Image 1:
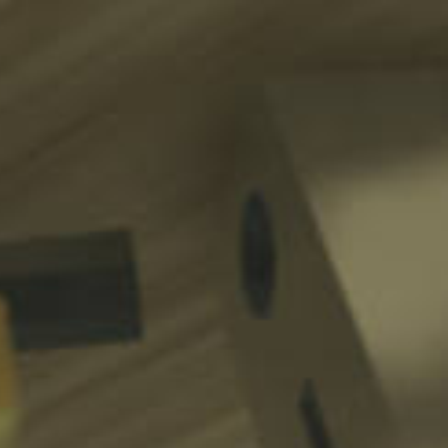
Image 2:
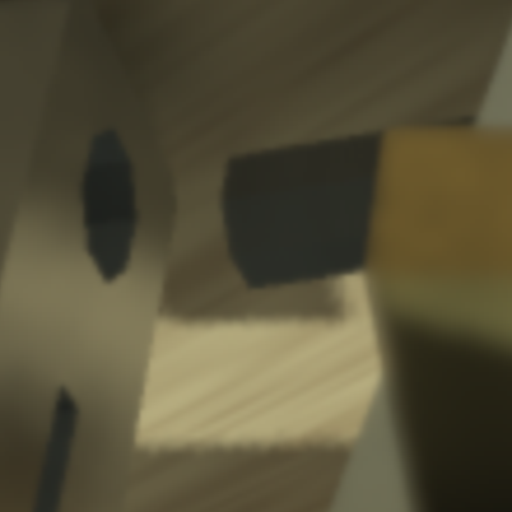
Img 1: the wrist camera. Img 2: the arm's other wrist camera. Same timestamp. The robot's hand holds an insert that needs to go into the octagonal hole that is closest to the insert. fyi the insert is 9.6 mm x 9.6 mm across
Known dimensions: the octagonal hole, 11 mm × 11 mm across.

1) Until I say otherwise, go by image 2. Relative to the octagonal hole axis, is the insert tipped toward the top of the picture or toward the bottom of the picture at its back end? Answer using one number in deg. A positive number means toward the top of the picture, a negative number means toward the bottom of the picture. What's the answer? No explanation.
5.7
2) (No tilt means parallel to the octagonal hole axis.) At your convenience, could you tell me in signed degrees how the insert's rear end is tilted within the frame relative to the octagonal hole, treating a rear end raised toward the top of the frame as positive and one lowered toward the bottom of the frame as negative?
+5.7°
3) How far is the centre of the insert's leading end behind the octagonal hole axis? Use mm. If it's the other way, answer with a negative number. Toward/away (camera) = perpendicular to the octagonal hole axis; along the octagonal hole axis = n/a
-1.8
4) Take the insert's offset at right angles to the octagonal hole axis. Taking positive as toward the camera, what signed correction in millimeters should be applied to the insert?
-1.8 mm
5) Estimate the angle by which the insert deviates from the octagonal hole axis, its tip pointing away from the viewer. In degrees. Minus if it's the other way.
4.8
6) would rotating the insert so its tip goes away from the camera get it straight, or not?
no
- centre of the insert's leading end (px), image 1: [135, 283]
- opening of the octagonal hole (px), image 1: [257, 254]
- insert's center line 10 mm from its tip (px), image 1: [18, 295]
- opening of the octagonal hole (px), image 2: [110, 205]
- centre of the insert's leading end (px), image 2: [248, 220]
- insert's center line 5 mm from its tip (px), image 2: [313, 209]
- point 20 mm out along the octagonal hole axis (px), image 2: [376, 190]
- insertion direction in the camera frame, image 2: [-1.00, 0.06, 0.04]
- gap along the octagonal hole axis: 10.8 mm
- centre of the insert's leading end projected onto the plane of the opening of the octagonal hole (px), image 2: [102, 228]
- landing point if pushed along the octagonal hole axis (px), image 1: [262, 278]
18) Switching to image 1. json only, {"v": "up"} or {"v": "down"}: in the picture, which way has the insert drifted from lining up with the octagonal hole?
{"v": "down"}
